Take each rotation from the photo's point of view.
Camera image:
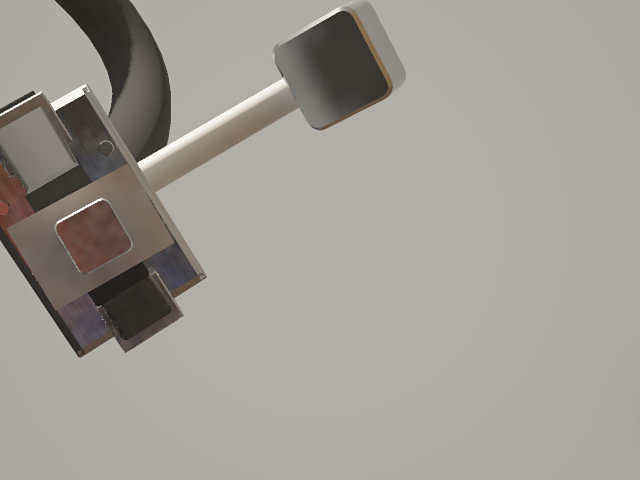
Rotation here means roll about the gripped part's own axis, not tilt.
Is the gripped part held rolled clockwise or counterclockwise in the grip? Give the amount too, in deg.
Clockwise, 2°
